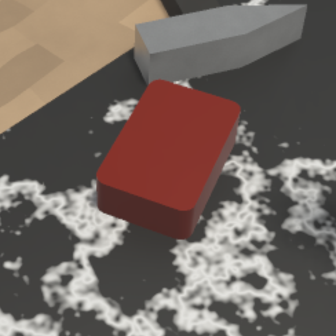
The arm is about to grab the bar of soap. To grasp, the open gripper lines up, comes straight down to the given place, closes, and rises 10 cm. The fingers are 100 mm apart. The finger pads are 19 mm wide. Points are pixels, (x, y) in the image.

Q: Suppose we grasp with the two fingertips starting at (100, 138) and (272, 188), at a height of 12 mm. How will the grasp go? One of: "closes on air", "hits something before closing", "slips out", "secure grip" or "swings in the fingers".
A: secure grip
